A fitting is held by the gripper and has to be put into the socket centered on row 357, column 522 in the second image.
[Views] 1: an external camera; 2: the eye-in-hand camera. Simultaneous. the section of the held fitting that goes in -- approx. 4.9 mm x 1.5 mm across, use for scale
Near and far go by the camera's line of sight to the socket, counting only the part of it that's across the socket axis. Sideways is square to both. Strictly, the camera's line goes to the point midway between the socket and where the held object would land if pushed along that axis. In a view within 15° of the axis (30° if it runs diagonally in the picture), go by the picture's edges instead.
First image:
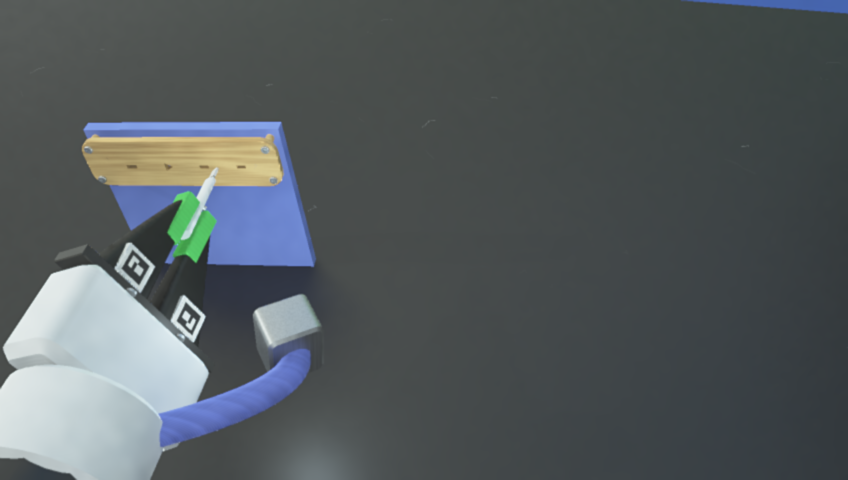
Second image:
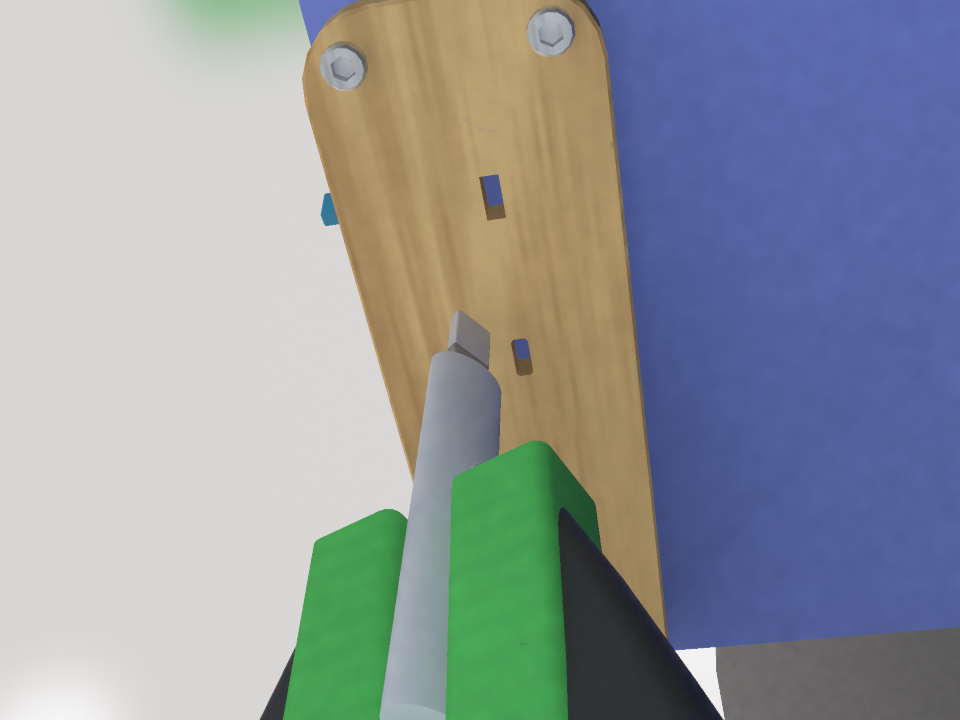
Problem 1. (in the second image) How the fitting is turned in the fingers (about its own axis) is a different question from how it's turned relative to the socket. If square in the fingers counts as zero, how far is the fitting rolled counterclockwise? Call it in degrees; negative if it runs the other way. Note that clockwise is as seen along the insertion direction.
+16.7
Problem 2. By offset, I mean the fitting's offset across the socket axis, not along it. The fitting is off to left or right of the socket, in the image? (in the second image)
Left
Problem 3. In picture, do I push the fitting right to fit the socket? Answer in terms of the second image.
Yes
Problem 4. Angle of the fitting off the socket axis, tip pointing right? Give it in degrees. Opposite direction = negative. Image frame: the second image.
0.0
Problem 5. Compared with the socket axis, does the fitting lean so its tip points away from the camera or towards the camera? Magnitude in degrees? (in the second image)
0.0°
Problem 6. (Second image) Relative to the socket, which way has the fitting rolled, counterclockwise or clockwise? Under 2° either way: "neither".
counterclockwise
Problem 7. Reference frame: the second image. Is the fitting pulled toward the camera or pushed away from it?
pulled
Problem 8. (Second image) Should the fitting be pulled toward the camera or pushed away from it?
pushed
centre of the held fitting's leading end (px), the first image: [215, 169]
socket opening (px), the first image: [204, 167]
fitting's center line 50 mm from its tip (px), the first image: [186, 231]
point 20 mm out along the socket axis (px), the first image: [193, 189]
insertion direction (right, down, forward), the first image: [0.11, -0.69, 0.71]
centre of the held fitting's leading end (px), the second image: [471, 324]
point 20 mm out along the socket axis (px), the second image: [521, 460]
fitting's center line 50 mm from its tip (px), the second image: [437, 699]
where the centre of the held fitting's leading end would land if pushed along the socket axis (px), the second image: [474, 290]
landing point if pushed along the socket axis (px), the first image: [219, 161]
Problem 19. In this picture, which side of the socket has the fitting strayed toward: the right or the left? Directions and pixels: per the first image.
It has strayed toward the right.
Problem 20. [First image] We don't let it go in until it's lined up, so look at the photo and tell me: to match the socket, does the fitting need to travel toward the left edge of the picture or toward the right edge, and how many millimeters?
Toward the left edge, 6.3 mm
